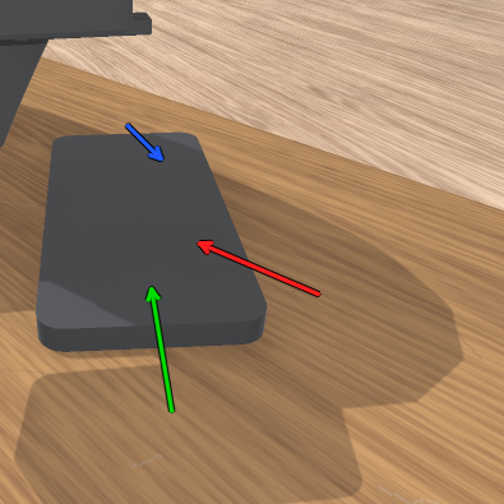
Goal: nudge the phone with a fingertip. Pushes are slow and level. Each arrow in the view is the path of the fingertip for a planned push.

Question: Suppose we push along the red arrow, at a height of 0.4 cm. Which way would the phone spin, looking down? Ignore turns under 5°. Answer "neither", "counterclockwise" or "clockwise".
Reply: clockwise
